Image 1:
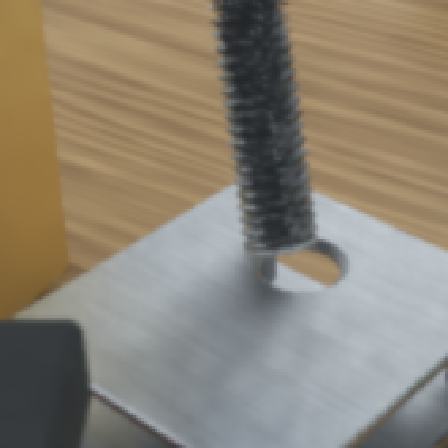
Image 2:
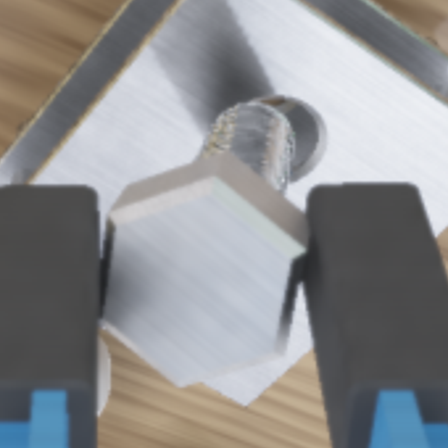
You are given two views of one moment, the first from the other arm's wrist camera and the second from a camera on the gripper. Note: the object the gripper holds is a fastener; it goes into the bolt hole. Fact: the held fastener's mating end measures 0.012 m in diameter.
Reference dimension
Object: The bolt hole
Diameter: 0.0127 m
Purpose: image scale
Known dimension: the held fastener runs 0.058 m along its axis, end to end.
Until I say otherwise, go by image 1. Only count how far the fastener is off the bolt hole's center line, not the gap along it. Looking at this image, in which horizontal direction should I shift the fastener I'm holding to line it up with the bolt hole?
To the right.
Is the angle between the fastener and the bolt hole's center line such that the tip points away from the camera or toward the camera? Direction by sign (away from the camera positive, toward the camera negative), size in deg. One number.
-19.4
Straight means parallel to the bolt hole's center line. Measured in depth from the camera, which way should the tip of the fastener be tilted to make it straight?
Away from the camera
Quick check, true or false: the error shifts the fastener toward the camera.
False
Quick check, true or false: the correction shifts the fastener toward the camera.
True
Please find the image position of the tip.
(281, 245)
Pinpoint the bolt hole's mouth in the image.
(300, 262)
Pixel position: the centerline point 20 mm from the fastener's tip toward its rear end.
(263, 114)
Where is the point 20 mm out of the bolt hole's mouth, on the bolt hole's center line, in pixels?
(307, 147)
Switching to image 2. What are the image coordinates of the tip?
(251, 144)
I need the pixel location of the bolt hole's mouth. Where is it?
(272, 142)
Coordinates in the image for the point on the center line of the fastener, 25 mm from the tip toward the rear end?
(231, 194)
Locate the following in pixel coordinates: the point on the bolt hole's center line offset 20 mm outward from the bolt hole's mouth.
(287, 230)
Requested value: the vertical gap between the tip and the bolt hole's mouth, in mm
2 mm
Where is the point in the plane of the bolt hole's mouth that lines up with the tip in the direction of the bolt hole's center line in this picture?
(250, 135)
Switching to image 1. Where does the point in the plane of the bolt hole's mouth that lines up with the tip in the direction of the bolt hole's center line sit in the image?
(281, 257)
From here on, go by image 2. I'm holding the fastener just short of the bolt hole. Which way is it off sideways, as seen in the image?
Left.
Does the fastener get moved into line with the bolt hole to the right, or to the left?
right
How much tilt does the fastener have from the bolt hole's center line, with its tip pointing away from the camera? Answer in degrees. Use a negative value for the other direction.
20.9
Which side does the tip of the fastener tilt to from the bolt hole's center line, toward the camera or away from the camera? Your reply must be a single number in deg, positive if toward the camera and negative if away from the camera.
-20.9
